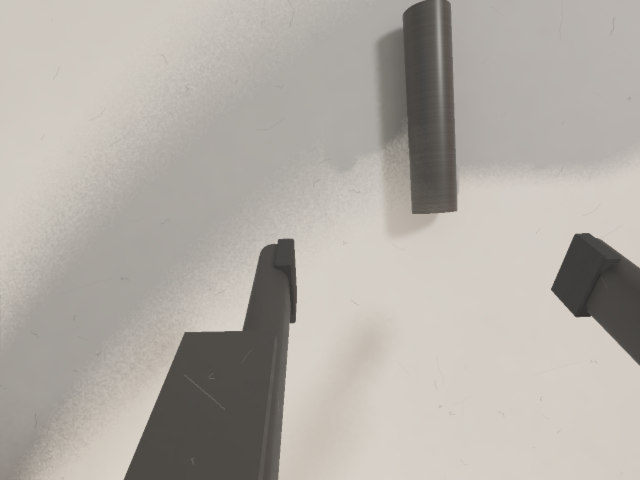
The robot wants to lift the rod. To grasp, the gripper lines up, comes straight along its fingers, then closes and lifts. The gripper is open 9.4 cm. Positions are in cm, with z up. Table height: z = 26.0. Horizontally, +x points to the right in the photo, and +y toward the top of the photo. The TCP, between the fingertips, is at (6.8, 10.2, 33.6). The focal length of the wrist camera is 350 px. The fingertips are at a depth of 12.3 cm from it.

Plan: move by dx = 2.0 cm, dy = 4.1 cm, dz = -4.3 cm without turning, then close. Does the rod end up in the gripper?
No.

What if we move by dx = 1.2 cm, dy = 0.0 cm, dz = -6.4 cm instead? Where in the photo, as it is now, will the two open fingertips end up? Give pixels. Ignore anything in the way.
(324, 245) and (498, 242)

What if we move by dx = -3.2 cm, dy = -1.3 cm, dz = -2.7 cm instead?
(226, 284) and (442, 280)

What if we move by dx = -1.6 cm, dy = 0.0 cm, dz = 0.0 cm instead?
(250, 268) and (516, 262)

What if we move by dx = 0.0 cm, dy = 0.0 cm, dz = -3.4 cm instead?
(299, 253) and (508, 249)

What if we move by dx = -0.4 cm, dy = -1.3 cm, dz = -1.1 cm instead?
(288, 295) and (529, 290)

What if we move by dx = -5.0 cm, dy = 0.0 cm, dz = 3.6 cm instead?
(85, 295) and (462, 288)
